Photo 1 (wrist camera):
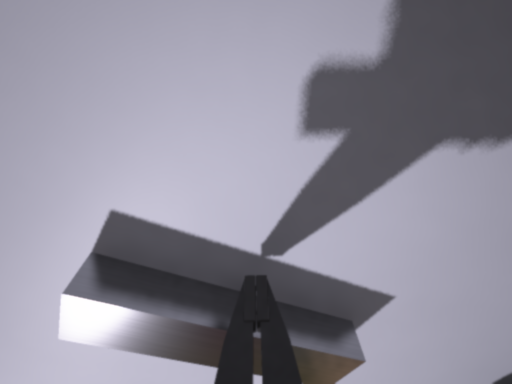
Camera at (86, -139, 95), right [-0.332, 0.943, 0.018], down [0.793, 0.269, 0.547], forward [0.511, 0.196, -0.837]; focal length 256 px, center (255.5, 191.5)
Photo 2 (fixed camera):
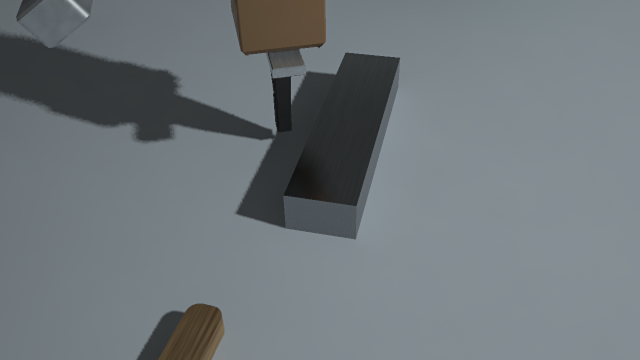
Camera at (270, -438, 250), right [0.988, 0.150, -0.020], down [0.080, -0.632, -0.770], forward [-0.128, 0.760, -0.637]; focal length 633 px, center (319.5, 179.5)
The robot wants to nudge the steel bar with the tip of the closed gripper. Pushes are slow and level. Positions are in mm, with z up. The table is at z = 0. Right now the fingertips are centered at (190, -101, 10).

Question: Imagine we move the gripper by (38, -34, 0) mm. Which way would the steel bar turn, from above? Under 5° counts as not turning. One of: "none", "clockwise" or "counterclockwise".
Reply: counterclockwise

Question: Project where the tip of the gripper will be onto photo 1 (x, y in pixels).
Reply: (176, 310)

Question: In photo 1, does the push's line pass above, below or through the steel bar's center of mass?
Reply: Above it

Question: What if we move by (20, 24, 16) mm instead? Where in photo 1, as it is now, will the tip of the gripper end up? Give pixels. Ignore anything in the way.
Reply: (287, 339)
